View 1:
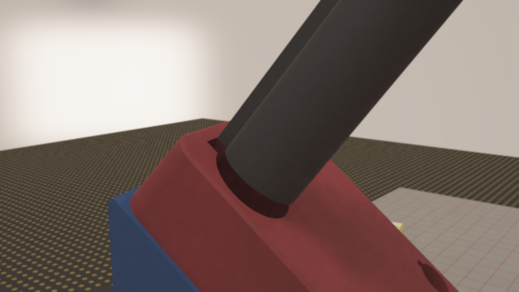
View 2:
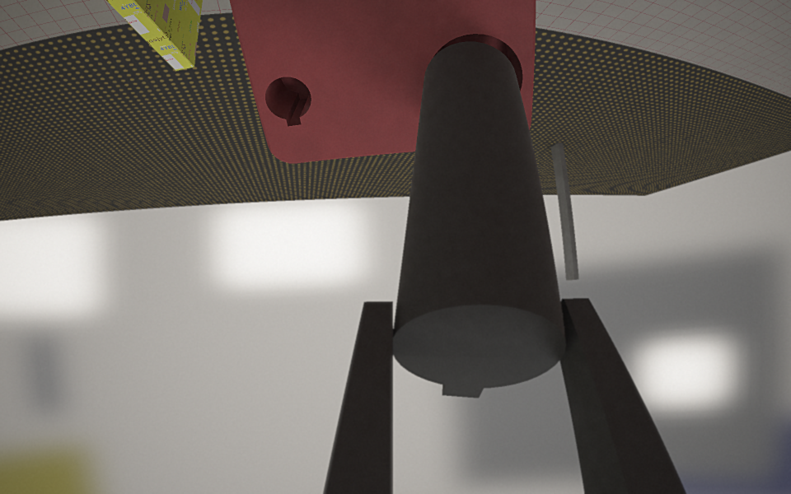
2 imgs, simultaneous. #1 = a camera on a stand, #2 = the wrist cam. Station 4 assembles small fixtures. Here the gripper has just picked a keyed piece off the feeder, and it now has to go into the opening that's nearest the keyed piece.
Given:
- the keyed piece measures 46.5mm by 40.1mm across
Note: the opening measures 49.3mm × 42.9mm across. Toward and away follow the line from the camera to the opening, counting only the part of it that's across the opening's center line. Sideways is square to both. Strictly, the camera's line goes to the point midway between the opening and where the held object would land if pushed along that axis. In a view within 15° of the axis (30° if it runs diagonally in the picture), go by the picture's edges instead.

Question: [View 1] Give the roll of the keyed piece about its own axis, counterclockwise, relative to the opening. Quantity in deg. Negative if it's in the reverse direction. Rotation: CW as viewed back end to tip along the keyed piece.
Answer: -8
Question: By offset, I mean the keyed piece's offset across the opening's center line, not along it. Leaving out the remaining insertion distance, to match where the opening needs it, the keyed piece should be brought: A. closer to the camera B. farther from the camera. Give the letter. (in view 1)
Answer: A
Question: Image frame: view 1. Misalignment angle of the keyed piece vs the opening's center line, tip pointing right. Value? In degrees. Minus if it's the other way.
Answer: 5
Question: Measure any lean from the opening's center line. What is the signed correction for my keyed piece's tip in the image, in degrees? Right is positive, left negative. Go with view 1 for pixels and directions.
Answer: -5°
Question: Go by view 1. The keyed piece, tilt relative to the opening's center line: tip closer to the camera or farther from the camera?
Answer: Closer
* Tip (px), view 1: (260, 175)
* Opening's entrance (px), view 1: (253, 181)
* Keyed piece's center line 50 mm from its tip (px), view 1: (327, 90)
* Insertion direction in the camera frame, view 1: [-0.62, 0.67, 0.40]
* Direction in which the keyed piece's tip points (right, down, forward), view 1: [-0.59, 0.76, 0.28]
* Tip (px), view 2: (470, 83)
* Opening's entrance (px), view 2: (475, 80)
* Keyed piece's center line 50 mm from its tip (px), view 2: (474, 151)
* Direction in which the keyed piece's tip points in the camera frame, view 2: [0.10, -0.75, 0.66]
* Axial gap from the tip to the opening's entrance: 4 mm
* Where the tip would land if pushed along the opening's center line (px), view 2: (469, 80)
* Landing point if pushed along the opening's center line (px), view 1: (255, 180)
